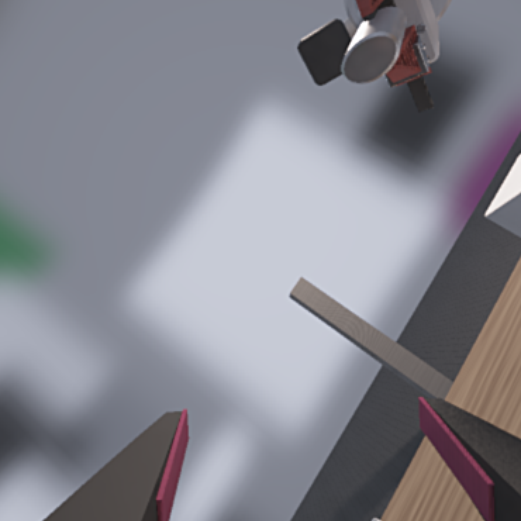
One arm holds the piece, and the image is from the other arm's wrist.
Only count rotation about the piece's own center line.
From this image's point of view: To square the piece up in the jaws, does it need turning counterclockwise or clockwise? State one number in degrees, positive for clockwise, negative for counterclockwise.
+16
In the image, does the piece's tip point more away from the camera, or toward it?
toward
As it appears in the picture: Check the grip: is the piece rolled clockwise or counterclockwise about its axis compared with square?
counterclockwise
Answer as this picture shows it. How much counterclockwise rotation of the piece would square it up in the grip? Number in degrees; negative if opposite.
-16
